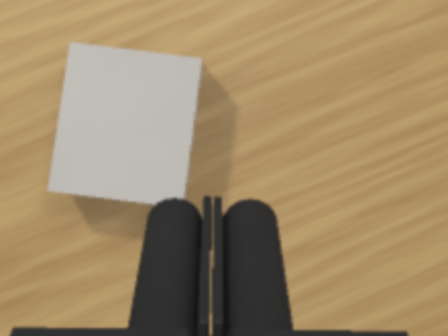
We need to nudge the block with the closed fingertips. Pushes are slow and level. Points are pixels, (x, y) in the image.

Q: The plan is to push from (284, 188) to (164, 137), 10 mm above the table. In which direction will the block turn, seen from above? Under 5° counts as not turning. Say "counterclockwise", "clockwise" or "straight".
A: straight
